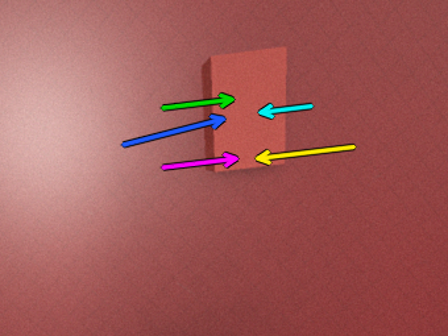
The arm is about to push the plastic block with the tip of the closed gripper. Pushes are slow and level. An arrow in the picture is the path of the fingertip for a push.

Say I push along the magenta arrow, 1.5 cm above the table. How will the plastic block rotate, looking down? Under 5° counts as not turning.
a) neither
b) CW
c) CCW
c
